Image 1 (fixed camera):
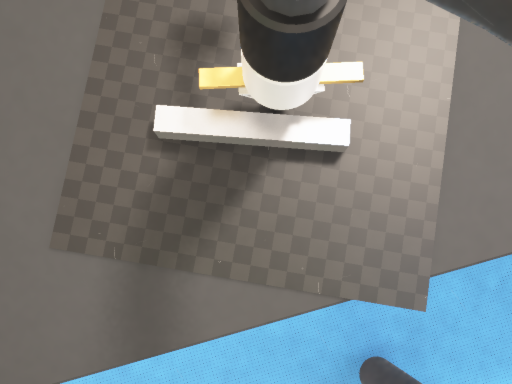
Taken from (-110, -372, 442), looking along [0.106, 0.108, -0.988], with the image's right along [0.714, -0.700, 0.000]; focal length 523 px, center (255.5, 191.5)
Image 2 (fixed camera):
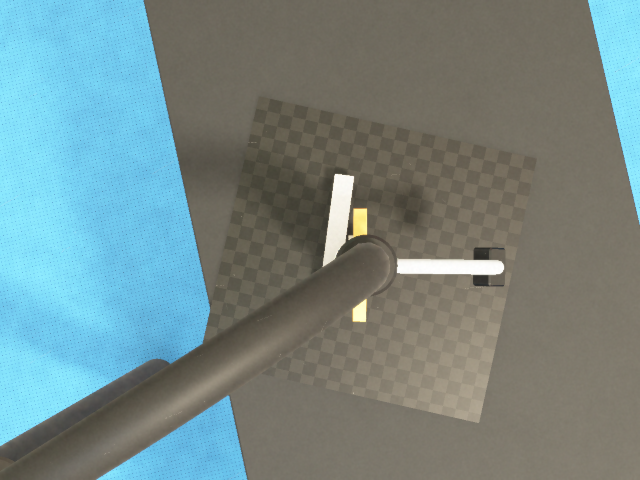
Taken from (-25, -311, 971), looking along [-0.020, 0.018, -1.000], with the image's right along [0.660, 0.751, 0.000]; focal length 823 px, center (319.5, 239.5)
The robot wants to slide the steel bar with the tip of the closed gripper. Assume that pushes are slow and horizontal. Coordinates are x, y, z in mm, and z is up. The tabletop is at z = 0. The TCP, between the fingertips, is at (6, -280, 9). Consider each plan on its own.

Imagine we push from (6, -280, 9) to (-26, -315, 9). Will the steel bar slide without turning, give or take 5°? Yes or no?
No

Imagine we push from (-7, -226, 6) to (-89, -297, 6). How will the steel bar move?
It slides, and turns counterclockwise by about 45° (seen from above).

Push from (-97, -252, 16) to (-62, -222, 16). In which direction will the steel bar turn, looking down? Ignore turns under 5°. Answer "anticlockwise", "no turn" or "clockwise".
clockwise
